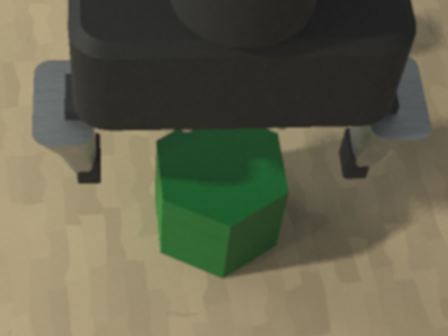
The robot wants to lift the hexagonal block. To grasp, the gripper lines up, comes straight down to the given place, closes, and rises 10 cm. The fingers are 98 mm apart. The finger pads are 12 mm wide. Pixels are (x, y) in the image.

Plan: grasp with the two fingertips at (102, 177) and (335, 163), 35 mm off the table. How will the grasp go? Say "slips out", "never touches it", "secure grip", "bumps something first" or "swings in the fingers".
secure grip
